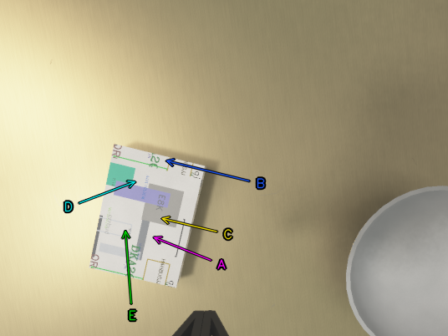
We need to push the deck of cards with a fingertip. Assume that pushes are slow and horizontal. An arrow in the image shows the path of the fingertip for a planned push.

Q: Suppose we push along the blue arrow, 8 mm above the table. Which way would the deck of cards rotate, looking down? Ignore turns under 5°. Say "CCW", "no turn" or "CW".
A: CCW
